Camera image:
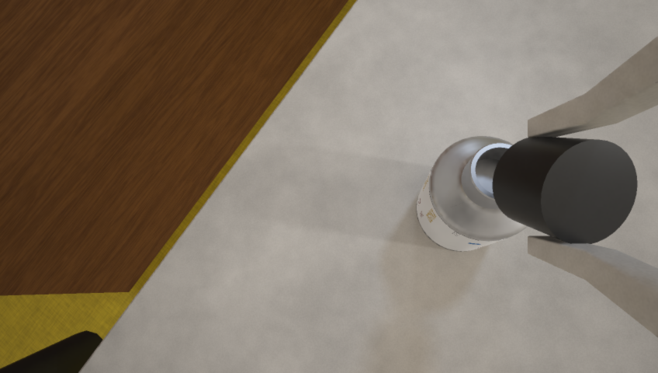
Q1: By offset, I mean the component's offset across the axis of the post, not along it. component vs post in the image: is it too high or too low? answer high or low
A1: low

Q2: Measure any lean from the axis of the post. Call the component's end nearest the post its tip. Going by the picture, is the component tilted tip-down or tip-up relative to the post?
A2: tip-up

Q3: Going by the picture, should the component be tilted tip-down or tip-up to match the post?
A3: tip-down

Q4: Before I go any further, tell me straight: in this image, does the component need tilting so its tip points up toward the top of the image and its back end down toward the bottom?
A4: No

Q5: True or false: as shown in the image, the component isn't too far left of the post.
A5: True

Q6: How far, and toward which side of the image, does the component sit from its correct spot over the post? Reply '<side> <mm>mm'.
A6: right 2mm

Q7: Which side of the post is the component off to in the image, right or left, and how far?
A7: Right, 2 mm

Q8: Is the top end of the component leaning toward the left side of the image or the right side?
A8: Right side
